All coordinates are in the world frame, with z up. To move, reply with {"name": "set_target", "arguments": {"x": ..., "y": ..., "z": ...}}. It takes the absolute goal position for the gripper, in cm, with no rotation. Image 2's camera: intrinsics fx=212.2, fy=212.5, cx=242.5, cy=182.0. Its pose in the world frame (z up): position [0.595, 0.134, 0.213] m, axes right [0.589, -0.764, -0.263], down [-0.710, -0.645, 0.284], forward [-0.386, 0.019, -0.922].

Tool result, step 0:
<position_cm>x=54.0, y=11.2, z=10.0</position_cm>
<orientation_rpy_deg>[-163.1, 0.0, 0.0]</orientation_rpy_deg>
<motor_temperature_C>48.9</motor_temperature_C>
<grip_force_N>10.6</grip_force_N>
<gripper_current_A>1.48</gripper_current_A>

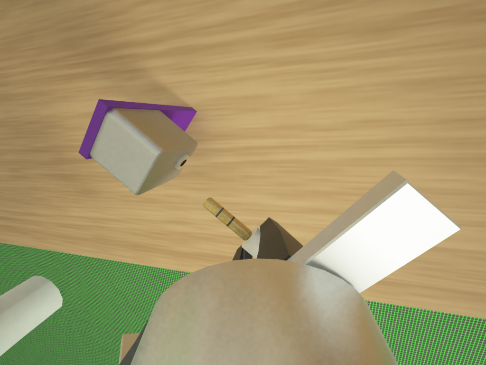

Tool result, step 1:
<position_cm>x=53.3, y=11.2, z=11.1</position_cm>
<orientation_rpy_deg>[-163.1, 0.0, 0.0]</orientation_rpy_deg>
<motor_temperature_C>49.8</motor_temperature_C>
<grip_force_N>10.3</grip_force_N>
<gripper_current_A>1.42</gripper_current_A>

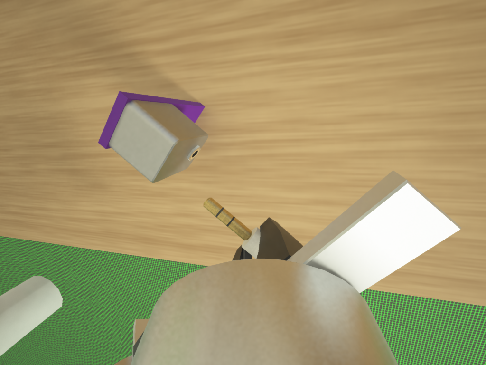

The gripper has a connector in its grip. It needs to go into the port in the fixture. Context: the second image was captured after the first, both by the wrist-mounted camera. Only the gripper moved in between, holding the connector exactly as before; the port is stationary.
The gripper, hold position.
{"name": "set_target", "arguments": {"x": 53.3, "y": 11.2, "z": 11.1}}
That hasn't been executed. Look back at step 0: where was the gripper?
x=54.0, y=11.2, z=10.0
